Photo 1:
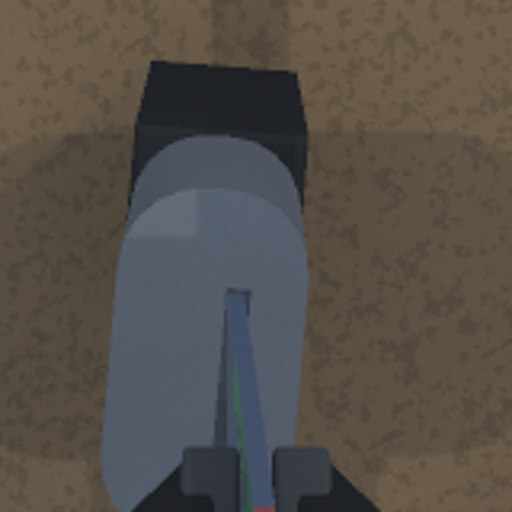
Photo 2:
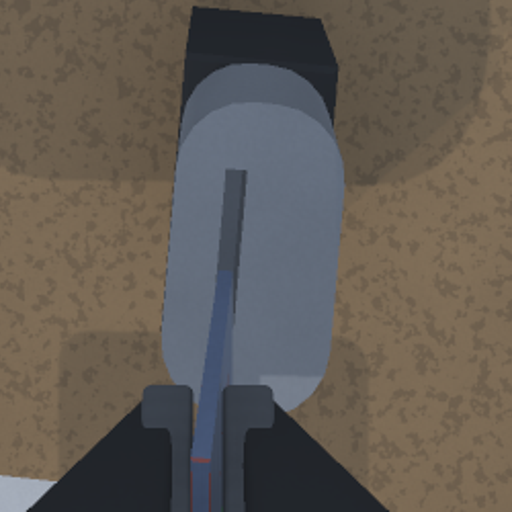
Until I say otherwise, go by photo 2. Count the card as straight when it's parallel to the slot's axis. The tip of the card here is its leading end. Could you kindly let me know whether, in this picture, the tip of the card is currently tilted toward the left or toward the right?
The tip is tilted toward the right.
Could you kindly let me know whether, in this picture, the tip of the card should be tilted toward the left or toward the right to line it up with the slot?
The tip should be tilted toward the left.
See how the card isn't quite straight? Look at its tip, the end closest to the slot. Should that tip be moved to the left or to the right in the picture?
Left
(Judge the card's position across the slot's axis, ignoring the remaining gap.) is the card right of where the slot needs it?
no
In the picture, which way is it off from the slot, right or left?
left
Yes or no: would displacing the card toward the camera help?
Yes
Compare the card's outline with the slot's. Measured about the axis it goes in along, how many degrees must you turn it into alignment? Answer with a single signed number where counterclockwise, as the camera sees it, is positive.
-5 degrees
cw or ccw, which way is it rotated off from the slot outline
ccw
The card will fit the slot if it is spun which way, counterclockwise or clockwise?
clockwise
